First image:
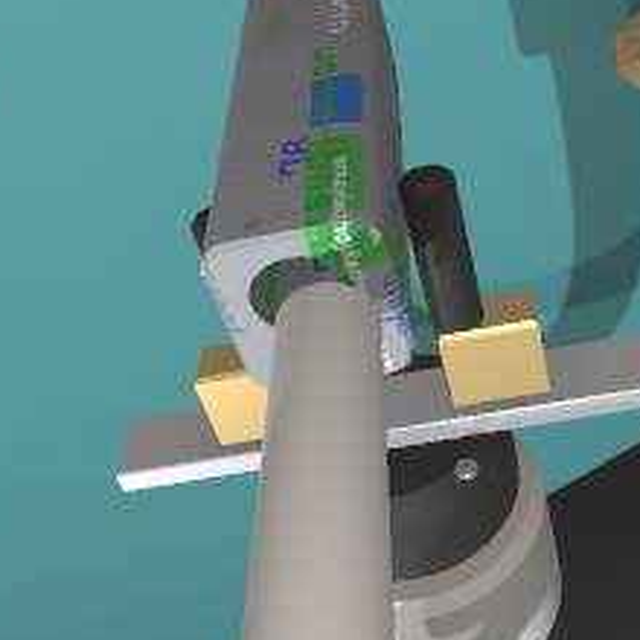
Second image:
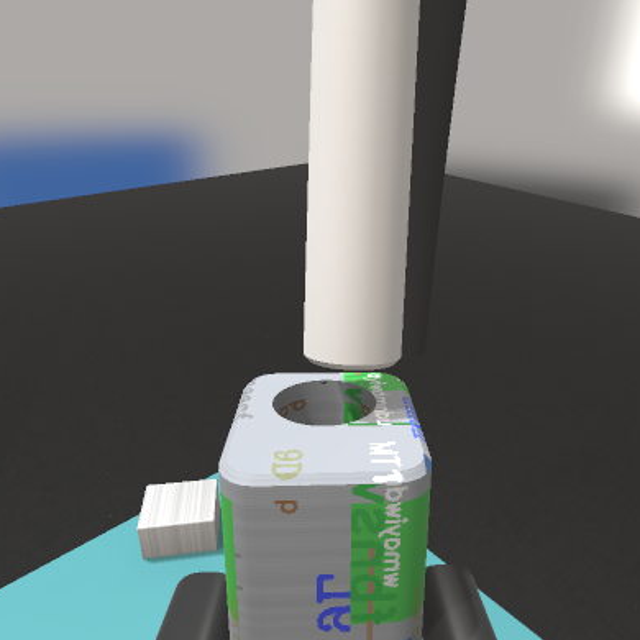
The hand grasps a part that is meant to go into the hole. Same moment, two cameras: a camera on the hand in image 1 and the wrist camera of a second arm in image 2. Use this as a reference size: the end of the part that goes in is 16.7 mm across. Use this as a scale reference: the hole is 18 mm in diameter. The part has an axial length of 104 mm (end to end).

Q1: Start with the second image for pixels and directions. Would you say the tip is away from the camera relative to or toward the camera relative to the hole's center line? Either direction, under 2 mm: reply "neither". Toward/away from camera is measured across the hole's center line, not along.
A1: neither
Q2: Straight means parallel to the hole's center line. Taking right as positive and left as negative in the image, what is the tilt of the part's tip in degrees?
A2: -2°
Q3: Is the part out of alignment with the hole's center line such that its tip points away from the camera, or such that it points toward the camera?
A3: toward
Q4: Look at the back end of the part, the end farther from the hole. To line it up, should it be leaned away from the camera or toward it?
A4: Toward it
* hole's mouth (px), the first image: (303, 296)
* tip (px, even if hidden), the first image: (329, 321)
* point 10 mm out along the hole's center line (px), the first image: (301, 341)
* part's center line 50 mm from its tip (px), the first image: (320, 582)
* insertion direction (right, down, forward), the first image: [-0.04, -0.65, 0.76]
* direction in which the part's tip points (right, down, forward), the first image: [-0.05, -0.53, 0.85]
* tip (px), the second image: (352, 359)
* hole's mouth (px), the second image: (324, 401)
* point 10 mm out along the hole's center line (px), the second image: (324, 347)
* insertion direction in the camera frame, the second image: [-0.02, 0.96, 0.29]
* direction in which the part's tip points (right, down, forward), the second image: [-0.04, 0.99, 0.14]
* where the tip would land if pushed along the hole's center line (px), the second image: (351, 398)
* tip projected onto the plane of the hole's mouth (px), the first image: (329, 289)
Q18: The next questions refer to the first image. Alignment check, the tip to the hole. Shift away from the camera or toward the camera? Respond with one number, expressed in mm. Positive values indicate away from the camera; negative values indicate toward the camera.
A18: 2.0
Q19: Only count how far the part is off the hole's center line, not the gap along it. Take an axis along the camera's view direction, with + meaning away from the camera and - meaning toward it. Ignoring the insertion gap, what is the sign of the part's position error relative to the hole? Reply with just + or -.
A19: -
